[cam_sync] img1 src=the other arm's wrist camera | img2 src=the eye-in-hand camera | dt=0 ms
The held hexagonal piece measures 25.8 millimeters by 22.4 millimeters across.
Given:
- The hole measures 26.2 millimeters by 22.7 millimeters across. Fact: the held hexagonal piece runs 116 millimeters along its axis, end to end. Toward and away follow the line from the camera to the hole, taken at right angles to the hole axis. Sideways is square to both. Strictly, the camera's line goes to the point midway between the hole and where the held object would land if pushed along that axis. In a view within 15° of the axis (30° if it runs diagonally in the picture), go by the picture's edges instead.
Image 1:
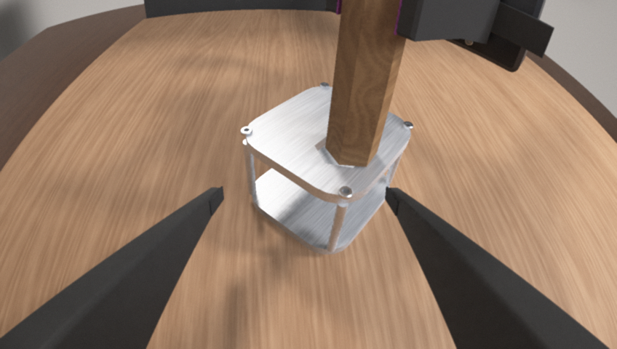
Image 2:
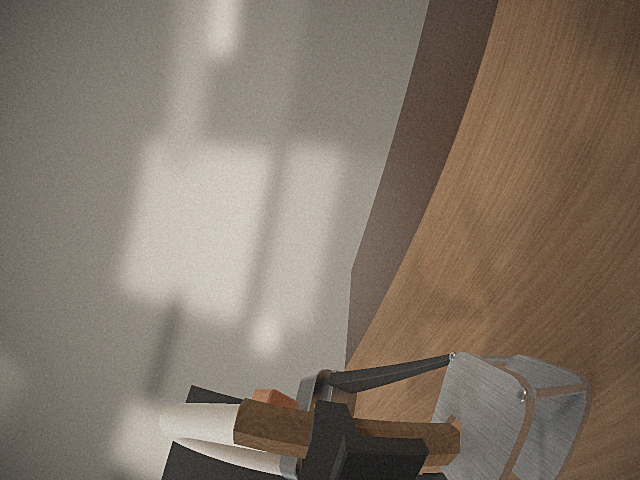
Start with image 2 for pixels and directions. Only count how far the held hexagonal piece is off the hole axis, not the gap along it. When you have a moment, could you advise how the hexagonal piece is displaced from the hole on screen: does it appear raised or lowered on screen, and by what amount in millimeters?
Lowered, 5.1 mm
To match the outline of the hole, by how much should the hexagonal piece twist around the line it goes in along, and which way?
Clockwise, 6°.
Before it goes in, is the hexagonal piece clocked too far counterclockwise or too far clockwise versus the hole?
counterclockwise
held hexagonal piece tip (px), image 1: (351, 150)
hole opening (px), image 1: (340, 149)
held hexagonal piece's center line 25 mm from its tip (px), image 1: (359, 107)
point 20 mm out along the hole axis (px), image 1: (347, 116)
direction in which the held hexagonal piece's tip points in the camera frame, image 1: [-0.06, 0.69, 0.72]
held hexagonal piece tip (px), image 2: (449, 443)
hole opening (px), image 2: (450, 435)
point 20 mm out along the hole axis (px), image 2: (419, 436)
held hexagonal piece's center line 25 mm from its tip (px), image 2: (410, 444)
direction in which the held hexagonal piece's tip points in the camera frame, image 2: [0.98, 0.20, 0.00]
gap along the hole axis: 0.3 mm
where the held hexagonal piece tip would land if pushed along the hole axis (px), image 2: (450, 443)
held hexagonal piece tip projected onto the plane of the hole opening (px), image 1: (351, 151)
